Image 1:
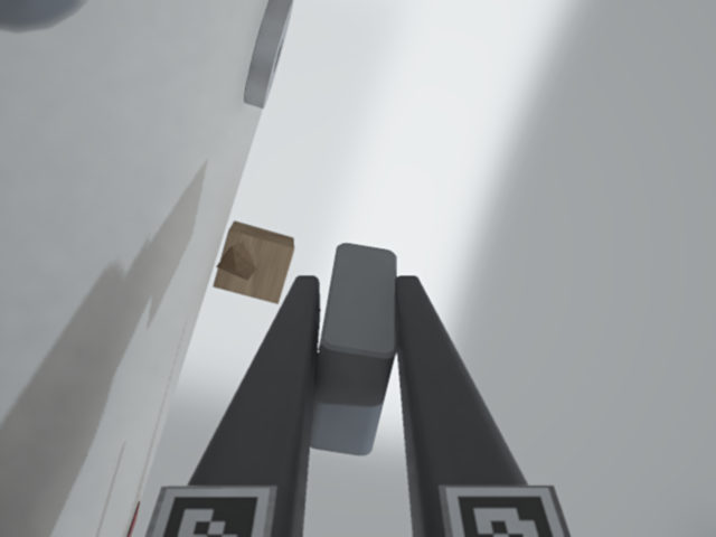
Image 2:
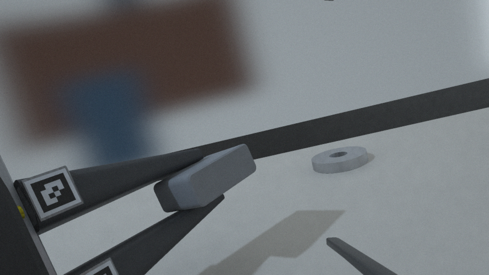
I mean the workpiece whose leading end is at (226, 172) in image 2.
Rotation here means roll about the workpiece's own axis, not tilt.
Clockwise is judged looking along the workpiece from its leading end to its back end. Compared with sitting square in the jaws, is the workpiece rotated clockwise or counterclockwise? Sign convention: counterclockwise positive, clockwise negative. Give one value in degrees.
4
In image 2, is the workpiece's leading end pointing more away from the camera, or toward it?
toward
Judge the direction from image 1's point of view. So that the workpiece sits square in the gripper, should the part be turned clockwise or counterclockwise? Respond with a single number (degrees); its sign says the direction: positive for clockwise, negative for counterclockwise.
-4
